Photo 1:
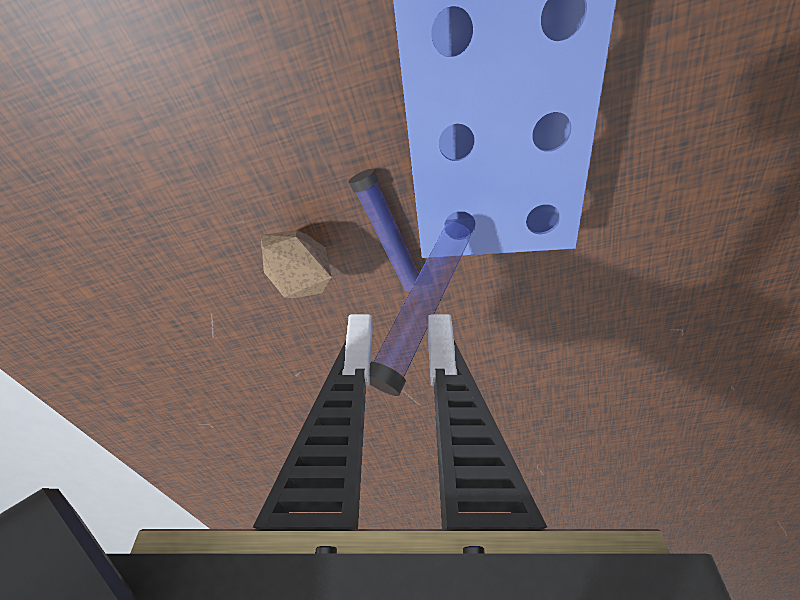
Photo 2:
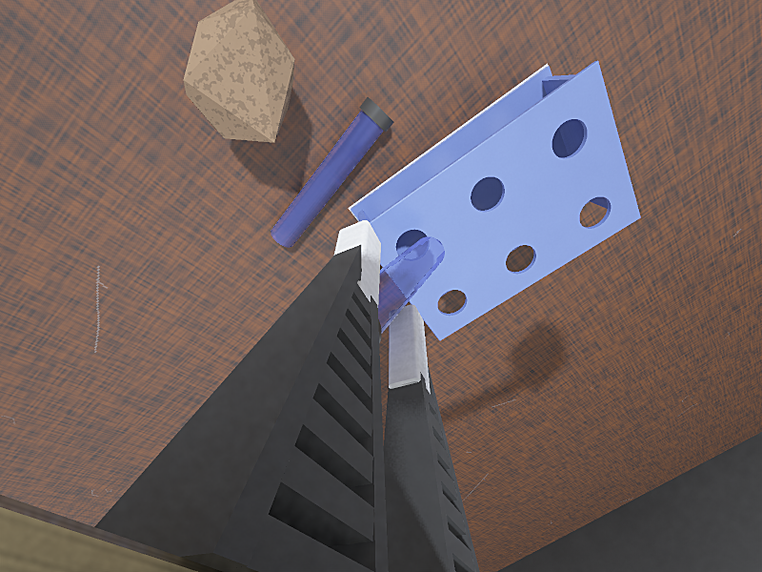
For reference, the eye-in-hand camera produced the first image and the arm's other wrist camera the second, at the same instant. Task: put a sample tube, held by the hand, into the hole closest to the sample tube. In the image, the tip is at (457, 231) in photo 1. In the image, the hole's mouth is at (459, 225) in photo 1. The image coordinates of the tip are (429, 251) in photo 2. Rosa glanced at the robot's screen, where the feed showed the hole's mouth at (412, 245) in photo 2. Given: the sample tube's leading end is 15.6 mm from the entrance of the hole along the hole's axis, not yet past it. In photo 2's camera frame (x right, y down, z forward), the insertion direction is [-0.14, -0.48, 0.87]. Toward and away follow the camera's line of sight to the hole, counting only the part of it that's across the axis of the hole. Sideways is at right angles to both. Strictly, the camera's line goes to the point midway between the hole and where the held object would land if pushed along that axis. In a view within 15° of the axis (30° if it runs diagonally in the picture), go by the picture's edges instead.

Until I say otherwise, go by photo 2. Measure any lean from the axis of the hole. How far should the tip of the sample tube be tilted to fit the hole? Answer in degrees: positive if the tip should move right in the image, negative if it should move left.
-21°
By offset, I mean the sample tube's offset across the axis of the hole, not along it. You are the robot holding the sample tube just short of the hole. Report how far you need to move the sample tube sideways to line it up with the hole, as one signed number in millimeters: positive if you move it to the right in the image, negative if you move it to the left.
-5 mm
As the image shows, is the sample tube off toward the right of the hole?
Yes
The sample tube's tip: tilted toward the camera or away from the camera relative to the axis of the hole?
away
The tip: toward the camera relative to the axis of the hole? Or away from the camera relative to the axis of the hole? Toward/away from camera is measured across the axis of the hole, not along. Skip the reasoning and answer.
toward
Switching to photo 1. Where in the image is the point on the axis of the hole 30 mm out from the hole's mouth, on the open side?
(461, 257)
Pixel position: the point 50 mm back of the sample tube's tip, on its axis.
(410, 326)
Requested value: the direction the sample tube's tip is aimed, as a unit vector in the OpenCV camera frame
[0.43, -0.80, 0.42]
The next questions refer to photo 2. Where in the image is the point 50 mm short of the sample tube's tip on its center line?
(383, 296)
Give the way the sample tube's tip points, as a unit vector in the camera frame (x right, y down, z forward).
[0.37, -0.33, 0.87]
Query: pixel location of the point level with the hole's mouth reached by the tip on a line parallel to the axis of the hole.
(420, 237)
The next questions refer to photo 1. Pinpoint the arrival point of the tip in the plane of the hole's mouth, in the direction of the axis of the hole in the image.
(457, 216)
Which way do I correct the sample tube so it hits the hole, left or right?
right
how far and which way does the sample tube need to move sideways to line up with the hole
1 mm right
